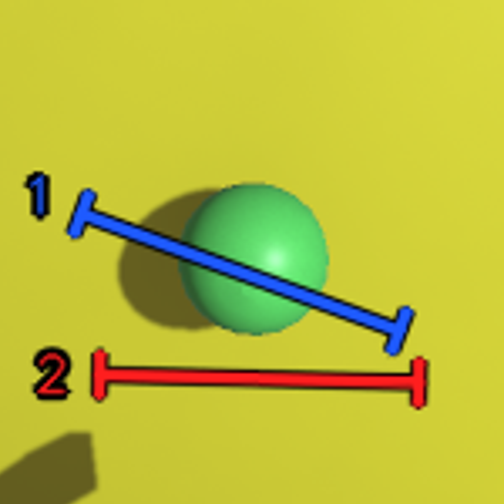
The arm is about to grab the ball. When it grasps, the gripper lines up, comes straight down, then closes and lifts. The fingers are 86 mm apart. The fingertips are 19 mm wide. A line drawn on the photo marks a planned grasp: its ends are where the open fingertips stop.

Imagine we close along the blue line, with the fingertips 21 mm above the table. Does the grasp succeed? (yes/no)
yes
